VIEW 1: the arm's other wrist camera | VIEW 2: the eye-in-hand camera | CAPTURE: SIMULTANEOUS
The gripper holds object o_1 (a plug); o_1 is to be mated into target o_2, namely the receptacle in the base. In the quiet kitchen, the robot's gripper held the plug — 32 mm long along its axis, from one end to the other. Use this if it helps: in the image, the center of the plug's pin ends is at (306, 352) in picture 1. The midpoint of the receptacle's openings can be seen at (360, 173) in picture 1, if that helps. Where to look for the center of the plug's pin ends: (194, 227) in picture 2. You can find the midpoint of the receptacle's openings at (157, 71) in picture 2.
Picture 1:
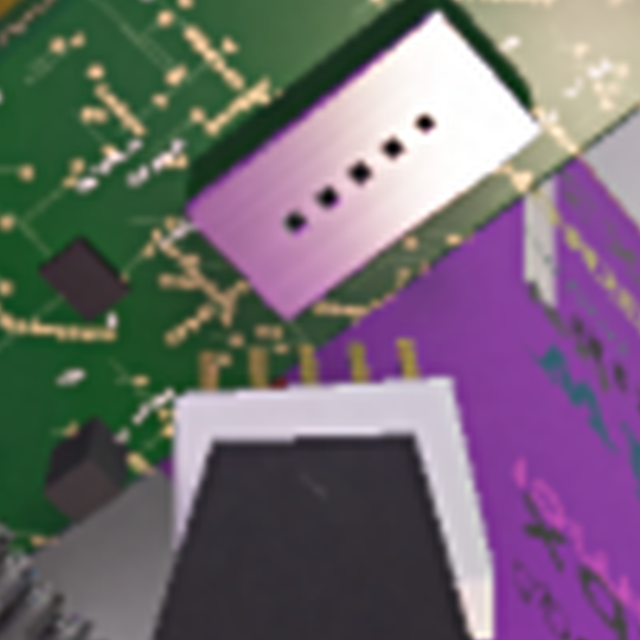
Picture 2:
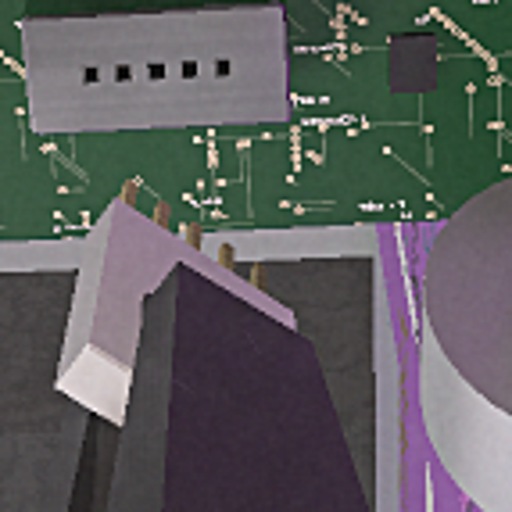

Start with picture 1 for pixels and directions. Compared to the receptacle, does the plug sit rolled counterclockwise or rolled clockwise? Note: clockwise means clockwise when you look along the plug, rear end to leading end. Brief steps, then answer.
Across its leading end, its midline runs from (200, 359) to (412, 345)
Matched to the receptacle, that would run from (226, 413) to (388, 290)
So it's rolled about 38° clockwise
Final answer: Clockwise
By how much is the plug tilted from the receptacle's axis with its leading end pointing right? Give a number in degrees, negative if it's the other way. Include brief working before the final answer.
Leading end at (306, 352)
10 mm back along its center line: (315, 426)
If it were straight, that would be at (305, 425)
The difference has a component of 9.1 px right
At about 14.92 px/mm, that's 9.1 / 14.92 = 0.6 mm
Its rear end leans asin(0.6 / 10) = 3° that way, so its leading end points left
Final answer: -3
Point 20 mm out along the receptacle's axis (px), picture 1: (364, 285)
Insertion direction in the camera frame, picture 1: [0.02, -0.32, 0.95]
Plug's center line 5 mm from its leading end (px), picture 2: (192, 254)
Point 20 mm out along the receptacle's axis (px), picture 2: (153, 160)
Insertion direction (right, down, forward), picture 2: [0.02, -0.32, 0.95]
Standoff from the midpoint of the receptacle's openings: 29.1 mm
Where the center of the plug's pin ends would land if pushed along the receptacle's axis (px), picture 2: (193, 89)
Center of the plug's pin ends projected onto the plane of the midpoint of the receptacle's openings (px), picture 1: (308, 180)
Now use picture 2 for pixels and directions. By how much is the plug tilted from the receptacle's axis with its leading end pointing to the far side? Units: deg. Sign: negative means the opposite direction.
3
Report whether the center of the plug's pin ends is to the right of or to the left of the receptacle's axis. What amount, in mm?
3.8 mm right
